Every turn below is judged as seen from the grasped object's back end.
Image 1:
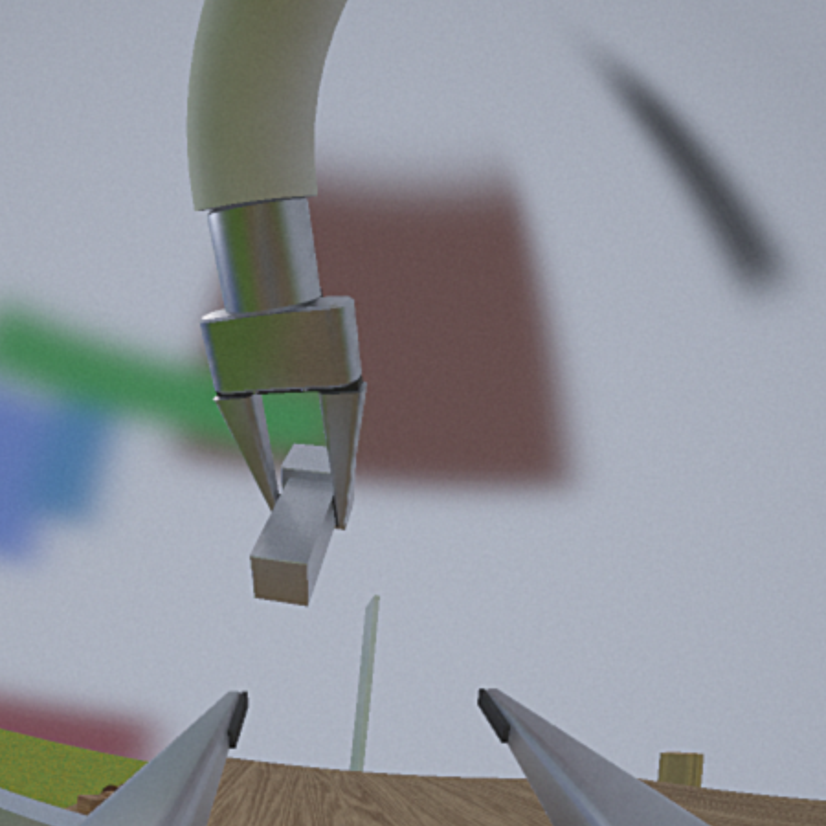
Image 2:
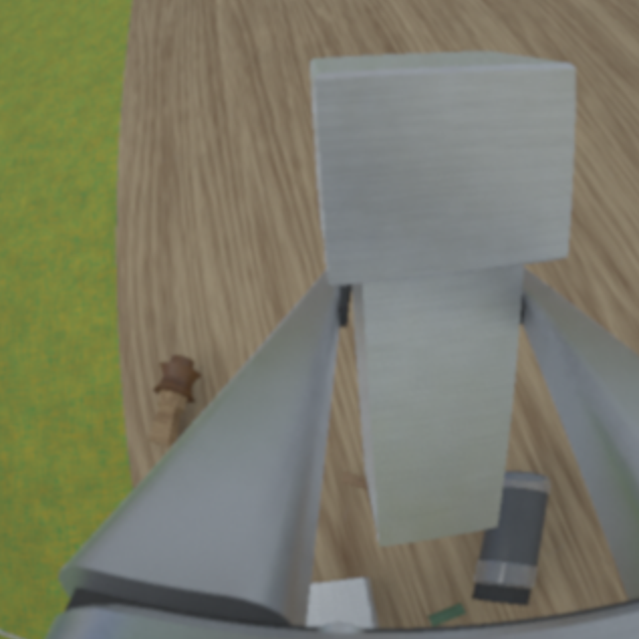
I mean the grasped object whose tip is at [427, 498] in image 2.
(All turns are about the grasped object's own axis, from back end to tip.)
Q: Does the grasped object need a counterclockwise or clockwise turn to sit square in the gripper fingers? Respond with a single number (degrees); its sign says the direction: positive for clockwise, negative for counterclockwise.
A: 8
